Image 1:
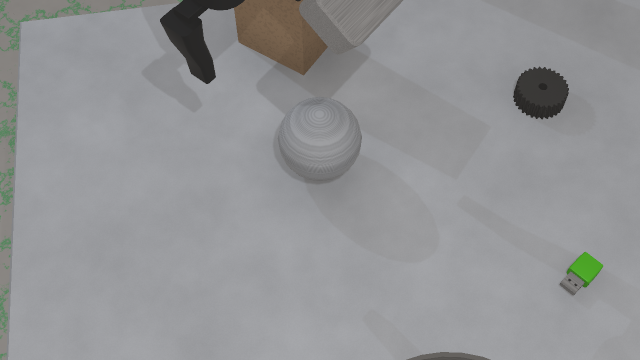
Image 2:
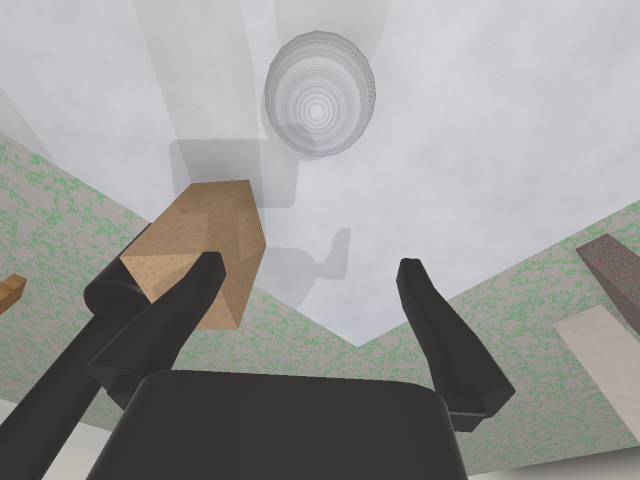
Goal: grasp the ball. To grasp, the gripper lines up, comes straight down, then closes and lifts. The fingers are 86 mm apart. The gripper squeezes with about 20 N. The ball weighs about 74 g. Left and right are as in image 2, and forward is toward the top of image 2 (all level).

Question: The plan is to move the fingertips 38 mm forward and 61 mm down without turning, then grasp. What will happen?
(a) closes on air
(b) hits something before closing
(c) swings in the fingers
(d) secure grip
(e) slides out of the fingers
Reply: e

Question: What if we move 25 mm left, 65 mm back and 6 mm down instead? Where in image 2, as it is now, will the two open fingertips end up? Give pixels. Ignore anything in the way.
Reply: [210, 331] and [341, 337]

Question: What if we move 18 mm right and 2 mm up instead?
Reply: [259, 268] and [436, 274]

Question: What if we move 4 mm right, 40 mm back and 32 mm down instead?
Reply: [258, 277] and [386, 282]

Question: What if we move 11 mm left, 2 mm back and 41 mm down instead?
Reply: [229, 222] and [368, 226]
